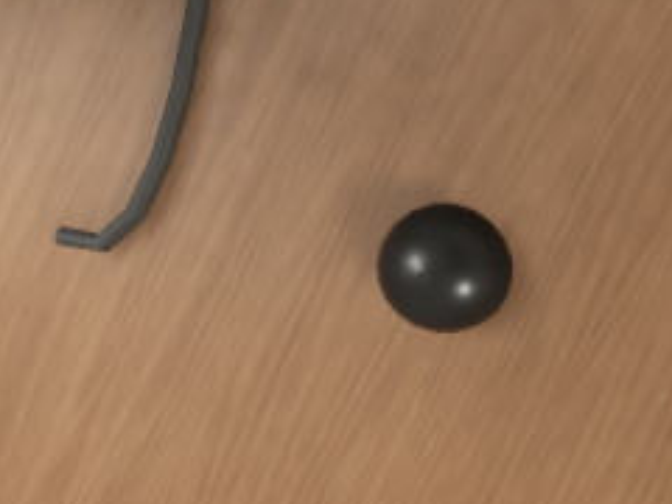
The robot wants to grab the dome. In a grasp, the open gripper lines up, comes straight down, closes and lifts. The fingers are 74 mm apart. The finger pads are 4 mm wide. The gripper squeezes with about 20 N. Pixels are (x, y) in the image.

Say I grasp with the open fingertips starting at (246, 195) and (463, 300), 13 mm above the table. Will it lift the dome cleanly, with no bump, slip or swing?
No
